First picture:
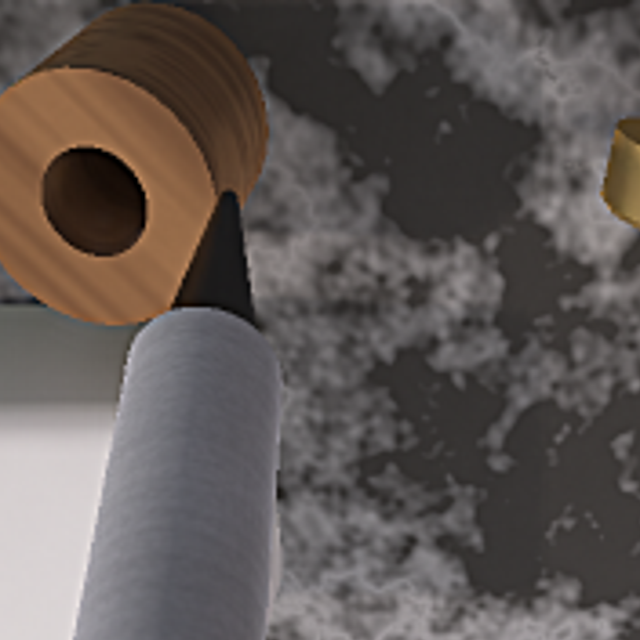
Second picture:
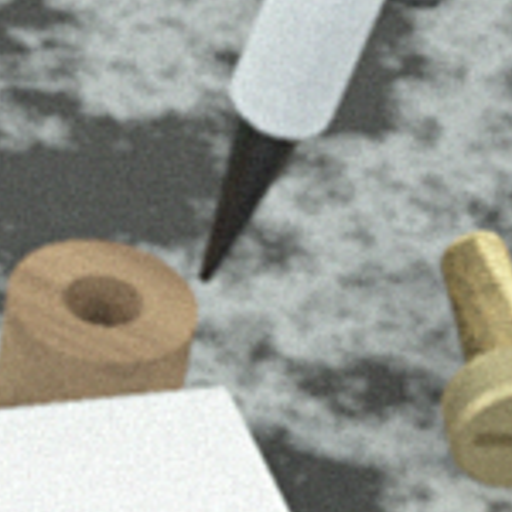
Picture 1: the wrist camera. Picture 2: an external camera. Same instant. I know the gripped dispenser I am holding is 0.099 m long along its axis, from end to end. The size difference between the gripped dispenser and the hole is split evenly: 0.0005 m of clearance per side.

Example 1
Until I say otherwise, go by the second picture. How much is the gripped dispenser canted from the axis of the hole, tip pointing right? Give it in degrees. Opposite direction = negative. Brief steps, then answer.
Tip at [204, 278]
30 mm back along its center line: [275, 114]
If it were straight, that would be at [241, 86]
The difference has a component of 37.2 px right
At about 8.29 px/mm, that's 37.2 / 8.29 = 4.5 mm
Its rear end leans asin(4.5 / 30) = 9° that way, so its tip points left
Final answer: -9

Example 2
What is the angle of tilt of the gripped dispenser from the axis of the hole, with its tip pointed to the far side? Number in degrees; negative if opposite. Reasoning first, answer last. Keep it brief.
If it were straight, the gripped dispenser would be seen about 52° from end-on
It's seen about 46° from end-on
Its rear end leans 52 - 46 = 6° to the near side, so its tip points to the far side
Final answer: 6

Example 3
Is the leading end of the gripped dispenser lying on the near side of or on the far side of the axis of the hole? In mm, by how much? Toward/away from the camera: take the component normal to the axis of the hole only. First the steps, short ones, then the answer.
The second picture: tip at [204, 278], hole at [103, 300]
The first picture: tip at [228, 198], hole at [94, 202]
Let g be the gap along the axis, d the offset away from the second picture's camera, and s the offset to the right in the second picture
s ≈ 12.0 mm
In the second picture it looks 4.9 mm out along the axis: 0.78 g + 0.62 d - 0.01 s = 4.9
In the first picture it looks -9.1 mm out along the axis: 0.37 g - 0.86 d - 0.35 s = -9.1
Solving: g = 1.4 mm, d = 6.3 mm
Final answer: far side, 6.3 mm
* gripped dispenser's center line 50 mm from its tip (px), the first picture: [189, 501]
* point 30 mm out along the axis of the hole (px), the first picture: [8, 305]
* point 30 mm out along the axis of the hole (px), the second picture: [136, 107]
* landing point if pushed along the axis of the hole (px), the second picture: [203, 287]
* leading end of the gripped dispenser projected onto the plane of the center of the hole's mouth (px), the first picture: [231, 194]
